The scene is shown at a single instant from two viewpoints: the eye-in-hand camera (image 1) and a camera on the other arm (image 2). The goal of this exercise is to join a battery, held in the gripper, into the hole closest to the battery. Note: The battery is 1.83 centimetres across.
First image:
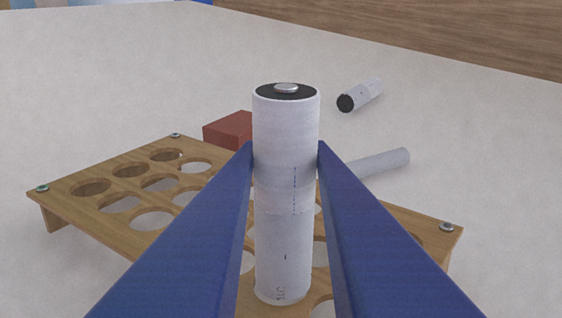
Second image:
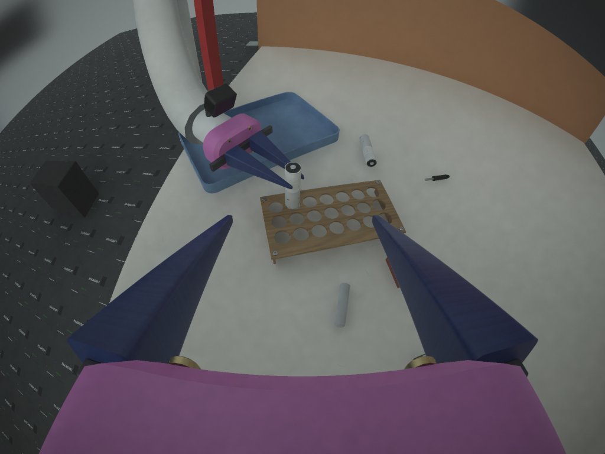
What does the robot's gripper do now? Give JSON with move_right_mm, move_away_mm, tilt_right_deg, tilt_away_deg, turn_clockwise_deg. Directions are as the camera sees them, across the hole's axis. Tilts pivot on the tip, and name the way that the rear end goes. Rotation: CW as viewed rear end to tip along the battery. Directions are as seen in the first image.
{"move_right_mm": -0.7, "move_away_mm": 0.8, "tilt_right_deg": -1, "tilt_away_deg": -1, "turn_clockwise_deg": 0}
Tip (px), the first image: (283, 281)
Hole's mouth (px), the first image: (281, 284)
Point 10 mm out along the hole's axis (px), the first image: (280, 260)
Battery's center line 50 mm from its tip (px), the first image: (285, 142)
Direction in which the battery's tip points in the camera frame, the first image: [-0.01, 0.91, 0.42]
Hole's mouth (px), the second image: (293, 204)
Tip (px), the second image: (292, 203)
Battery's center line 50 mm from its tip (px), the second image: (292, 176)
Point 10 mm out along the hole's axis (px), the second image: (293, 199)
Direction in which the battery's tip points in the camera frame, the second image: [-0.04, 0.52, 0.85]
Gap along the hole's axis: 1.9 mm
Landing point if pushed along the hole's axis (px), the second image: (292, 204)
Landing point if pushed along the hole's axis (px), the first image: (283, 286)
